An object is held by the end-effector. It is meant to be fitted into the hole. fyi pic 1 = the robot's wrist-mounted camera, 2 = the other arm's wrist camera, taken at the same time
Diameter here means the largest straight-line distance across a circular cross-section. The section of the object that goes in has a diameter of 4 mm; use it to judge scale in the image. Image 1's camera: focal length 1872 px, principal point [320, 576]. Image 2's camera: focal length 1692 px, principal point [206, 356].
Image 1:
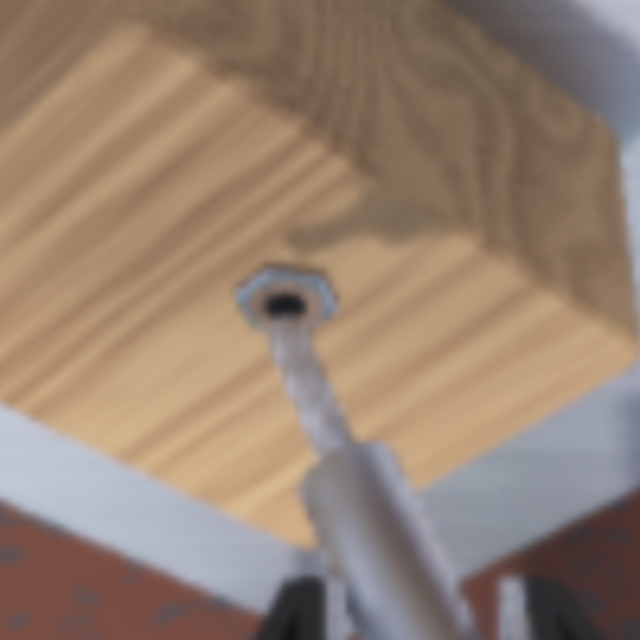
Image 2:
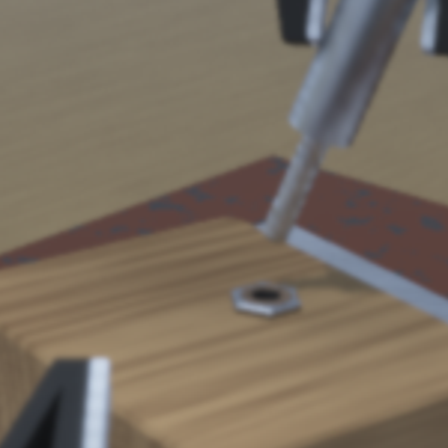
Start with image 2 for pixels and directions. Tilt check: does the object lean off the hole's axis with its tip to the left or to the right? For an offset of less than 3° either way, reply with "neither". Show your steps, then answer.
Tip at [273, 237]
30 mm back along its center line: [354, 54]
If it were straight, that would be at [282, 35]
The difference has a component of 72.9 px to the right
At about 7.3 px/mm, that's 72.9 / 7.3 = 10.0 mm
Its tail end leans asin(10.0 / 30) = 19° that way, so its tip points to the left
Answer: Left
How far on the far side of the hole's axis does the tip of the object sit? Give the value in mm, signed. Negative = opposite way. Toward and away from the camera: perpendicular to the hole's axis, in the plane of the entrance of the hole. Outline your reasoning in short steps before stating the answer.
Image 2: tip at [273, 237], hole at [266, 295]
Image 1: tip at [282, 326], hole at [285, 306]
Let g be the gap along the axis, d the offset away from image 2's camera, and s the offset to the right in image 2
s ≈ 0.7 mm
In image 2 it looks 8.5 mm out along the axis: 0.92 g + 0.4 d = 8.5
In image 1 it looks 1.9 mm out along the axis: 0.78 g - 0.62 d - 0.11 s = 1.9
Solving: g = 6.9 mm, d = 5.5 mm
Answer: +5.5
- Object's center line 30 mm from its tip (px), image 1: [395, 583]
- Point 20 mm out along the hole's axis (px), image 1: [283, 473]
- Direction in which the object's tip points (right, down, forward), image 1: [-0.34, -0.81, 0.47]
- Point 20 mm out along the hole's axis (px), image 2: [271, 164]
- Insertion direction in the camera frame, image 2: [-0.02, 0.90, 0.43]
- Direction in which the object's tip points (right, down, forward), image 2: [-0.35, 0.81, 0.47]
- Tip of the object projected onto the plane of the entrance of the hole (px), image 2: [271, 281]
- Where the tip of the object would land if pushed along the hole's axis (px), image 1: [283, 270]
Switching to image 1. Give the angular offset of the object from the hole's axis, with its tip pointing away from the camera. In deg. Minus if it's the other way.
0
